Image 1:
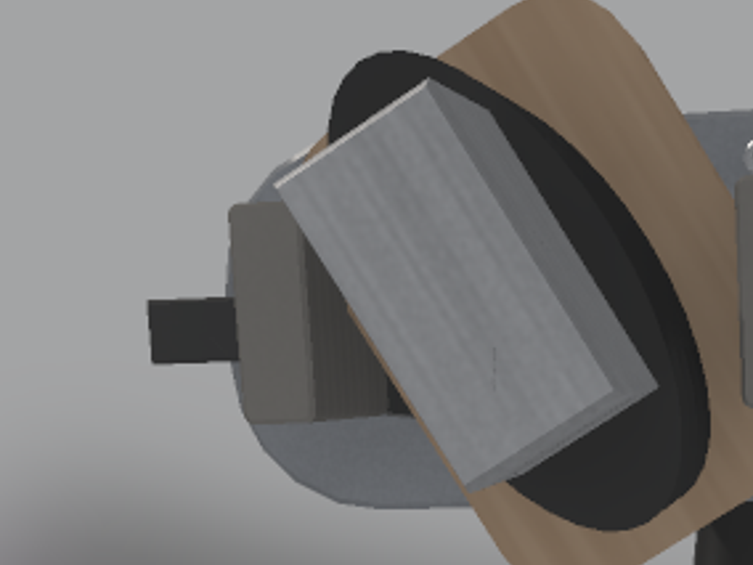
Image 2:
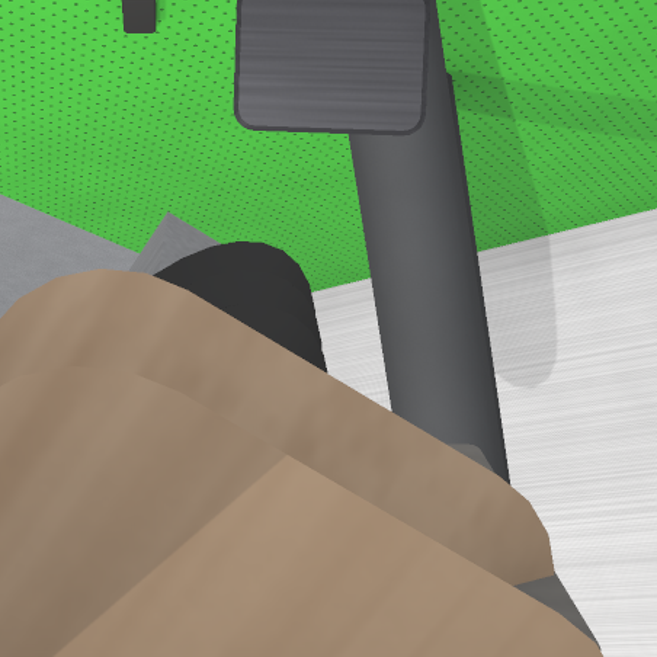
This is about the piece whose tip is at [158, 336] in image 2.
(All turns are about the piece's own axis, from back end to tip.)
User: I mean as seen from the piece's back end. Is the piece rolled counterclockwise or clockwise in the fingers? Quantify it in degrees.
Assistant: Clockwise, 30 deg
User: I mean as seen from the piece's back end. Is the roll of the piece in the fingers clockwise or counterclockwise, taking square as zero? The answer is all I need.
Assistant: Clockwise
